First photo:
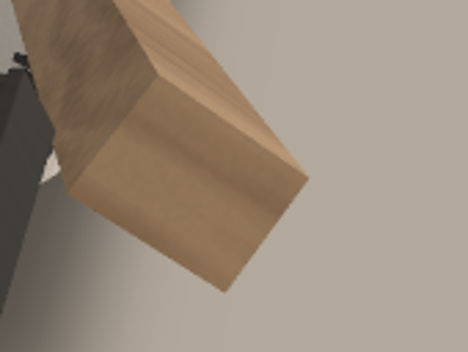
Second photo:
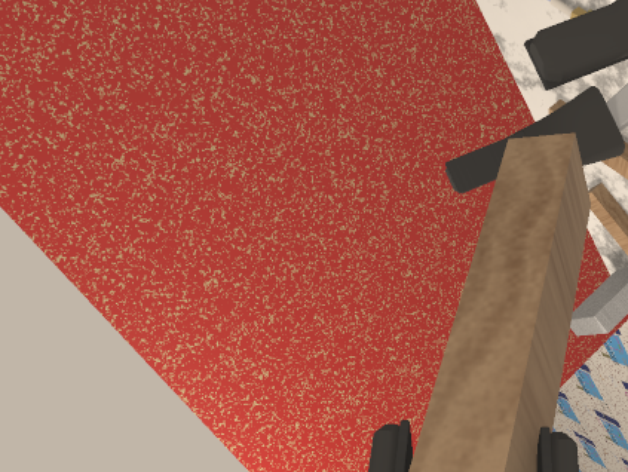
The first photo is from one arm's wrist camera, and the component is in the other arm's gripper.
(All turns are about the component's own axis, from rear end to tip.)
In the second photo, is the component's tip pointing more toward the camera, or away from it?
Away
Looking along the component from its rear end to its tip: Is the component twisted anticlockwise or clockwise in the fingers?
Anticlockwise
